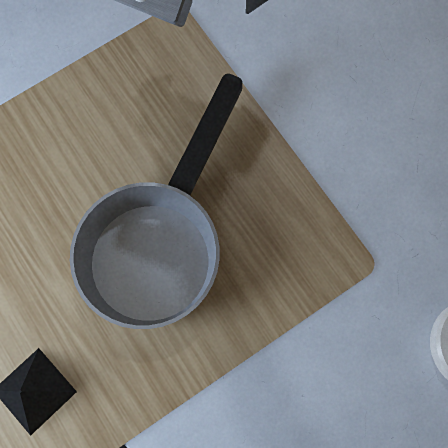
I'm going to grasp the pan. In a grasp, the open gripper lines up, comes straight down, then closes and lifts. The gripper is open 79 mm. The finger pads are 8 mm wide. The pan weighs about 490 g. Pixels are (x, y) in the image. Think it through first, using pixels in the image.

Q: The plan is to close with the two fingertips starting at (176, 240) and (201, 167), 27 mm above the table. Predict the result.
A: Way in: a finger hits the pan at (203, 163).
Answer: A finger hits the pan on the way in.
